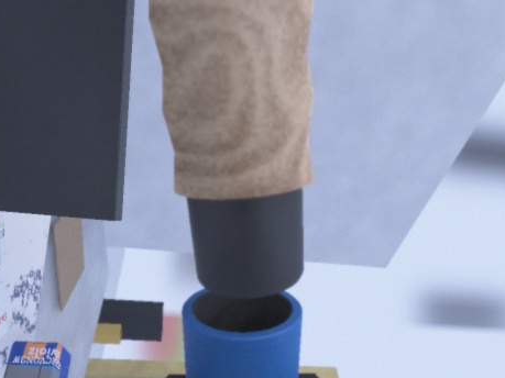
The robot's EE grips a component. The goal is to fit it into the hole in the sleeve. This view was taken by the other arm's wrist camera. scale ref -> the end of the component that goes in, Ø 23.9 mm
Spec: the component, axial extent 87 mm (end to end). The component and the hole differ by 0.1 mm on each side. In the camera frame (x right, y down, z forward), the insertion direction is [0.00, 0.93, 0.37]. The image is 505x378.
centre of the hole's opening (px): [242, 305]
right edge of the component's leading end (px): [300, 271]
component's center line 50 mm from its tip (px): [230, 15]
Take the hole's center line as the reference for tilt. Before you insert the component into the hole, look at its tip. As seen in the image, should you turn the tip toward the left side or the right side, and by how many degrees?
The left side, 5 degrees
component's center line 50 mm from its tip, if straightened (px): [253, 15]
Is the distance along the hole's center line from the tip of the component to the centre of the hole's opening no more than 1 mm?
no
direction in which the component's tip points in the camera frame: [0.08, 0.92, 0.38]
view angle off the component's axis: 66°
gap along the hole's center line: 10.4 mm
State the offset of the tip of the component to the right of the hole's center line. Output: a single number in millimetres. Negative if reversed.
+1.9
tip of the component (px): [250, 274]
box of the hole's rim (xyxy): [193, 285, 291, 331]
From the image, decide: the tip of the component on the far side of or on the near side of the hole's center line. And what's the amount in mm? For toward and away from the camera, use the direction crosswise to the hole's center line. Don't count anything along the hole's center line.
near side, 4.7 mm
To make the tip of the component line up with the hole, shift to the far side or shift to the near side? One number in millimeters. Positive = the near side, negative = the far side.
-4.7
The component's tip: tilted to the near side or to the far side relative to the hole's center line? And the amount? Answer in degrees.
far side, 1°
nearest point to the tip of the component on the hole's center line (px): [242, 266]
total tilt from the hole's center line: 5°
